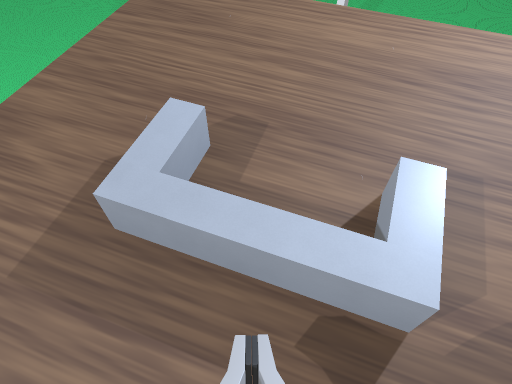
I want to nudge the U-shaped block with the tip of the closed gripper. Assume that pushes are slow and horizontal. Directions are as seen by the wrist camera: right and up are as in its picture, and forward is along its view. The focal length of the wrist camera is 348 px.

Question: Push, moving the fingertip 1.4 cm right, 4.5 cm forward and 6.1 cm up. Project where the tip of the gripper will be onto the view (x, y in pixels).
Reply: (278, 196)

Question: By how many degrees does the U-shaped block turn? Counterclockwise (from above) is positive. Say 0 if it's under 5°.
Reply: 15

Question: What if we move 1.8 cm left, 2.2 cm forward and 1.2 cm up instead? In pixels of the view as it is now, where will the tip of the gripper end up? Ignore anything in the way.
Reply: (214, 302)

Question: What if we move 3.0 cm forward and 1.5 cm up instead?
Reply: (252, 290)

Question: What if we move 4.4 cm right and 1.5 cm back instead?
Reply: (374, 367)

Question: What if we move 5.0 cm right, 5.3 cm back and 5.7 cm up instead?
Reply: (446, 216)
